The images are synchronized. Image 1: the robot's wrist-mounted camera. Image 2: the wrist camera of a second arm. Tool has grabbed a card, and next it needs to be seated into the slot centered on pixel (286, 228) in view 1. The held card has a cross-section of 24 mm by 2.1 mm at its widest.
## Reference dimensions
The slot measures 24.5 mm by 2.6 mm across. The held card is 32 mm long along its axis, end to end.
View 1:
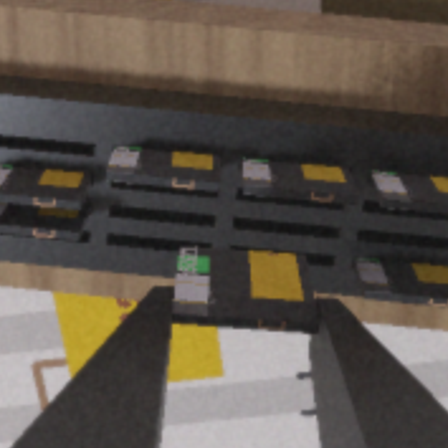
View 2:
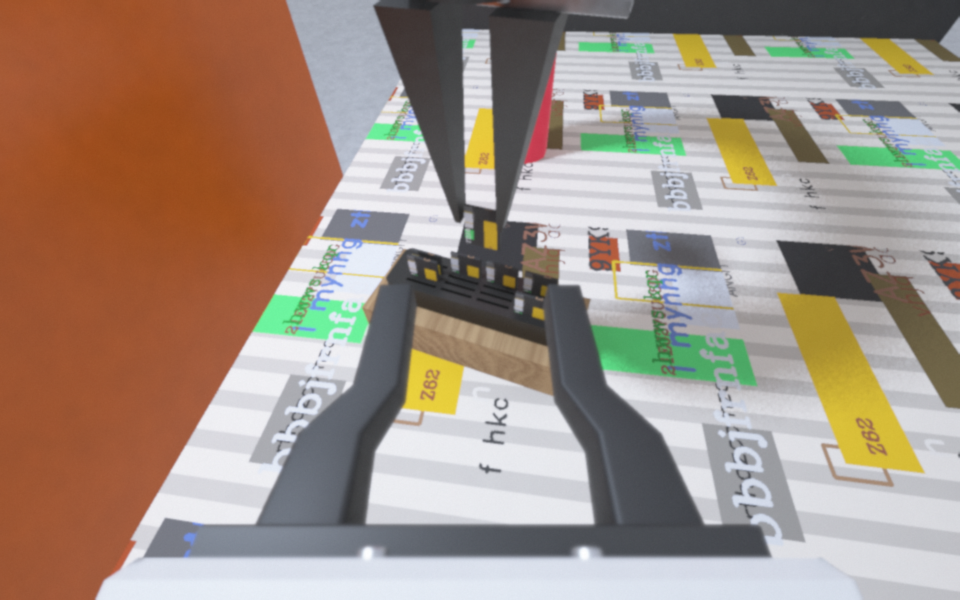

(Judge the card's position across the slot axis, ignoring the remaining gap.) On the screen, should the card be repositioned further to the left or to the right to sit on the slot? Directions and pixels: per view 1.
It should be repositioned further to the right.

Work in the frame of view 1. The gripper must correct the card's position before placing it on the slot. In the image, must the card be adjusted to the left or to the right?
To the right

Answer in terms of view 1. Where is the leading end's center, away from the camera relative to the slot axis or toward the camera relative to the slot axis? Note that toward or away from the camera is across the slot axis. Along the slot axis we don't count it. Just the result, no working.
Toward

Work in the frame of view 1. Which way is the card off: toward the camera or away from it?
Toward the camera, 10 mm.

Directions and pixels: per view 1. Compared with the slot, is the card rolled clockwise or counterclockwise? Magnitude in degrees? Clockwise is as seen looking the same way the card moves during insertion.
Counterclockwise, 2°
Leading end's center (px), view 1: (241, 255)
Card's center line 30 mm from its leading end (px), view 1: (245, 318)
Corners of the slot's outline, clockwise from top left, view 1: (234, 217), (340, 227), (338, 238), (232, 228)
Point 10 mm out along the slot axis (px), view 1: (288, 242)
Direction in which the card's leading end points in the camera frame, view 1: [0.07, -0.45, 0.89]
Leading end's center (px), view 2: (483, 246)
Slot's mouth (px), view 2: (496, 296)
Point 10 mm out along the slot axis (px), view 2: (496, 287)
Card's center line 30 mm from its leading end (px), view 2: (482, 210)
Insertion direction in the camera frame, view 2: [0.03, 0.63, 0.78]
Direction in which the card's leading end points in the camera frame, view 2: [0.03, 0.63, 0.78]
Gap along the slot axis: 40 mm
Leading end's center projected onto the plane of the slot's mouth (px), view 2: (484, 285)
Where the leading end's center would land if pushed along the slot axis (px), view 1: (238, 193)
